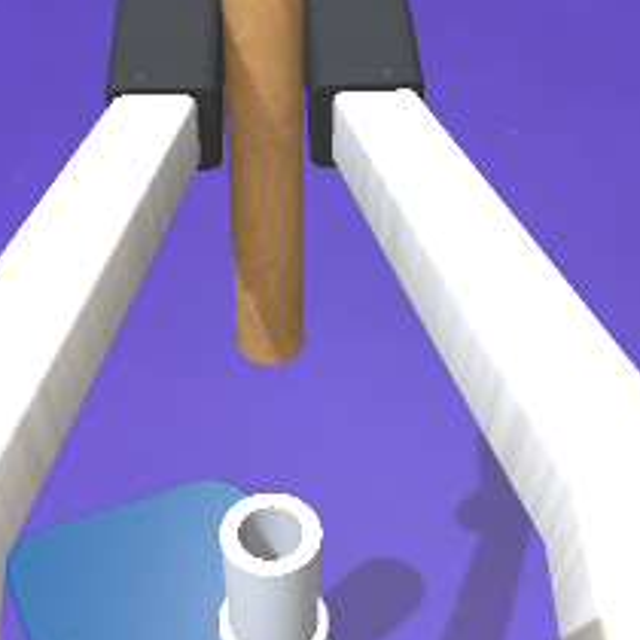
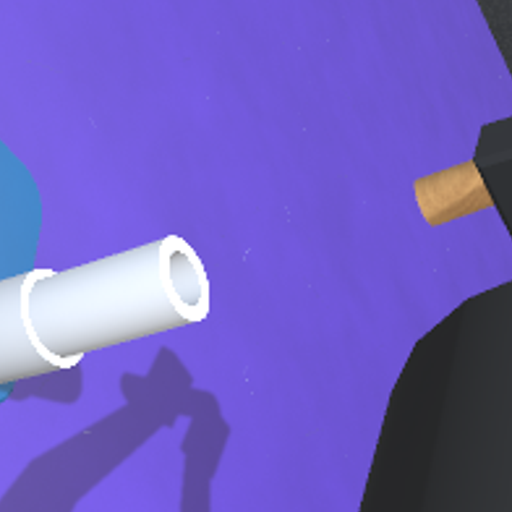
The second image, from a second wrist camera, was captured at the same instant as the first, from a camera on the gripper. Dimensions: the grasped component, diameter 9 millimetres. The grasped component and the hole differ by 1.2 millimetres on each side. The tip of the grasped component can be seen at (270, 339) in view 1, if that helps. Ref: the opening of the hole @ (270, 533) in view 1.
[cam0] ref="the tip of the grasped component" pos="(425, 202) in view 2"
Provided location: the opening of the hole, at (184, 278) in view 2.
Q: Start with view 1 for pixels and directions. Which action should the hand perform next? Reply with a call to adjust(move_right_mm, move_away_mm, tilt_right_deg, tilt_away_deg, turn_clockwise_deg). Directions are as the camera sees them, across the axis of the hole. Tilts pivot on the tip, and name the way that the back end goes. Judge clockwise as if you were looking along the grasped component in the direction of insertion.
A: adjust(-0.8, 0.0, 0, 0, 0)
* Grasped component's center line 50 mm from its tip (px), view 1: (263, 34)
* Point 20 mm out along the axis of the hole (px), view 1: (268, 468)
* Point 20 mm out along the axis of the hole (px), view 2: (271, 250)
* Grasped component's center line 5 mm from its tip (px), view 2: (450, 193)
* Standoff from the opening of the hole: 51.4 mm
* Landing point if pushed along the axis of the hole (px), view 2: (186, 281)
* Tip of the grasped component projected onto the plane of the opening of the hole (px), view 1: (275, 533)
